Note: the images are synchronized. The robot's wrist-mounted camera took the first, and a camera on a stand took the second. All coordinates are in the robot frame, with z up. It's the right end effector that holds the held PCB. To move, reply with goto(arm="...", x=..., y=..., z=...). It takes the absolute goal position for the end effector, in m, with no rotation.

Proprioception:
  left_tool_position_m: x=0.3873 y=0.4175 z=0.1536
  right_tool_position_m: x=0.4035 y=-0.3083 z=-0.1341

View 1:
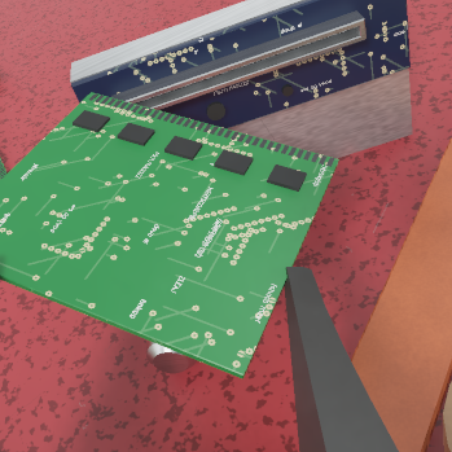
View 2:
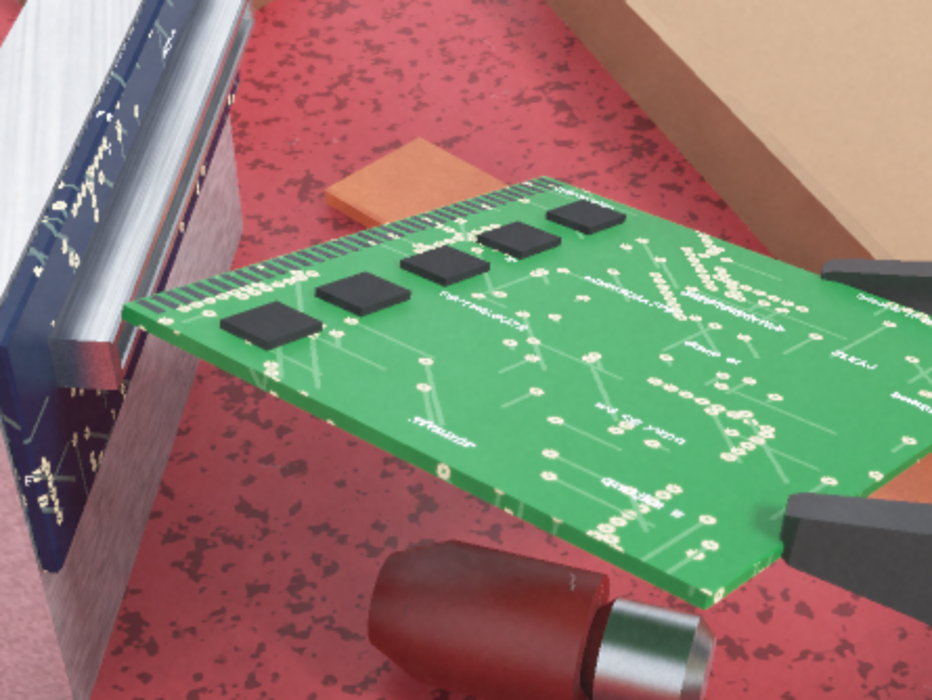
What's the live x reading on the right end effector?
0.4035
